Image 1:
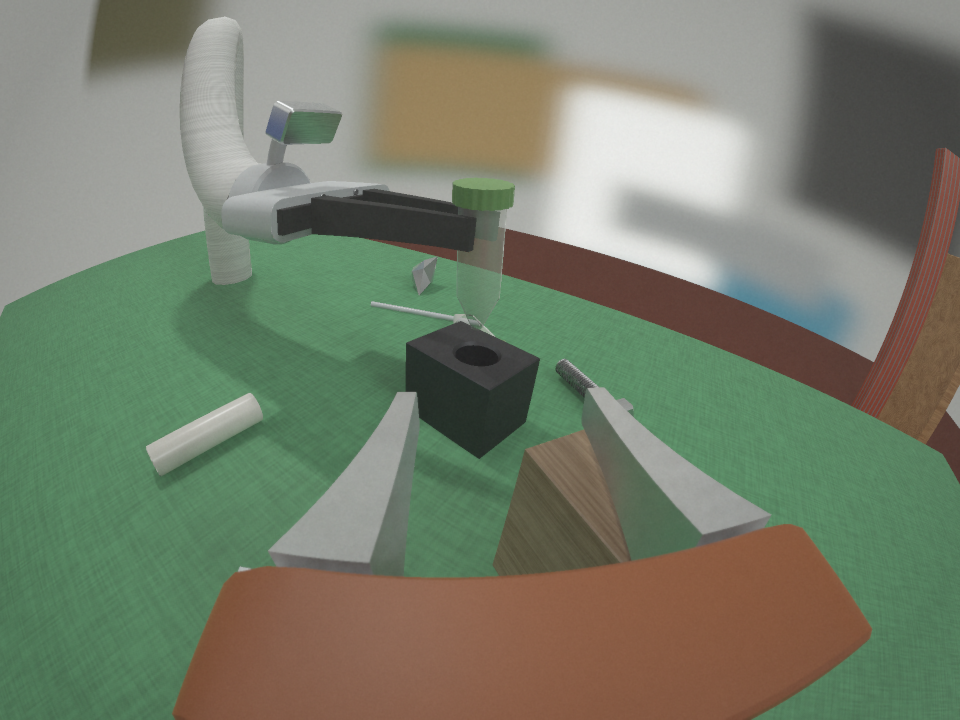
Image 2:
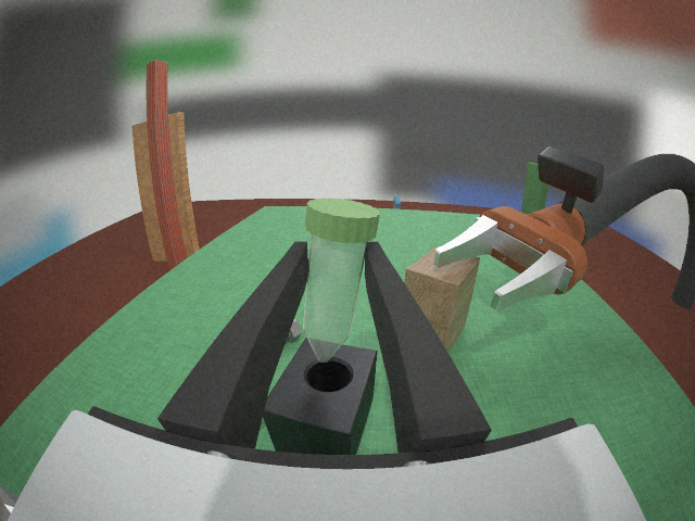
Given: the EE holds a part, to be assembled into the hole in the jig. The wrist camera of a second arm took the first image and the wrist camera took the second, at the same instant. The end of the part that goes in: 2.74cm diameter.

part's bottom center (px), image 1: x=476, y=327
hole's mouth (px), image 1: x=477, y=353
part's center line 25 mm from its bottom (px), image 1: x=478, y=294
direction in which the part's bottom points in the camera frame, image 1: [-0.04, 0.79, 0.61]
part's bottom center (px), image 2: x=323, y=358
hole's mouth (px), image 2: x=328, y=373
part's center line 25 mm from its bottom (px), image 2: x=327, y=327
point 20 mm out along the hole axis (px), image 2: x=327, y=351
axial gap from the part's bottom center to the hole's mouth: 17.2 mm
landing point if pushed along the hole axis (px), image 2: x=324, y=377
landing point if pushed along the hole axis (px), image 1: x=473, y=350
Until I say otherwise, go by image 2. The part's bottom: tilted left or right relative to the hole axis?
left
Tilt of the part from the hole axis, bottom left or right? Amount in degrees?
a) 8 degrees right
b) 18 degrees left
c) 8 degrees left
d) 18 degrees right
c
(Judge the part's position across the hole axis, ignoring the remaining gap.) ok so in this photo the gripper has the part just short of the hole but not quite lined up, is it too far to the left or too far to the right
too far to the left
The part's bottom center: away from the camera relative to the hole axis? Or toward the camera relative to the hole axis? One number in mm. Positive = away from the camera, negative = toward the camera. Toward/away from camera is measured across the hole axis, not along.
-3.3
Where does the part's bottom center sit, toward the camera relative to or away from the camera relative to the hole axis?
toward
